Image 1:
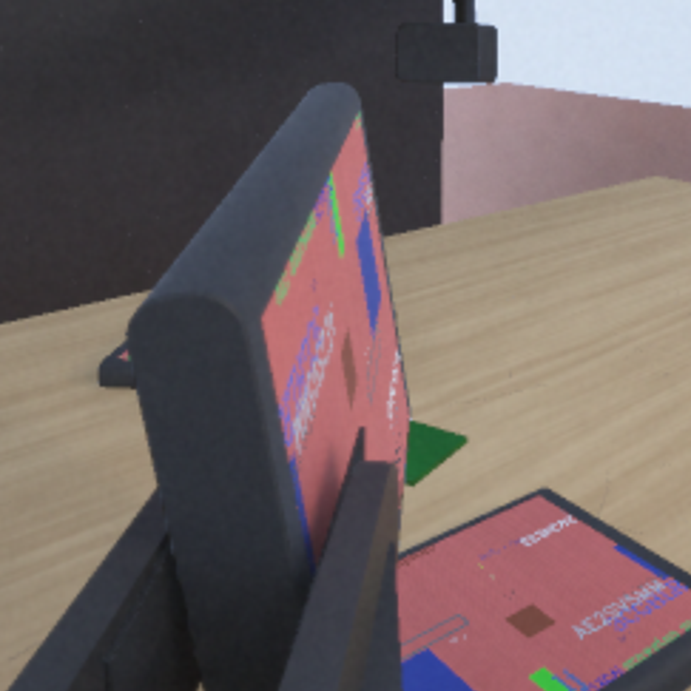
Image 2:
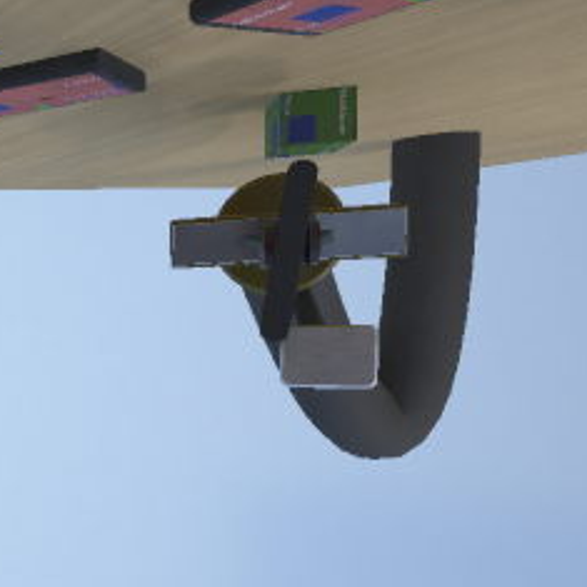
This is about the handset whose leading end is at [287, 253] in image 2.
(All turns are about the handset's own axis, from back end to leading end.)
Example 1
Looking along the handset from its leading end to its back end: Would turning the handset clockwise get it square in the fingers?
no

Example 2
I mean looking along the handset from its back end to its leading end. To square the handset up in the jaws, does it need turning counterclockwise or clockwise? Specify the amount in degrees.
9 degrees clockwise

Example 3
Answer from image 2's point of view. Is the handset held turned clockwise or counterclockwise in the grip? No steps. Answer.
clockwise
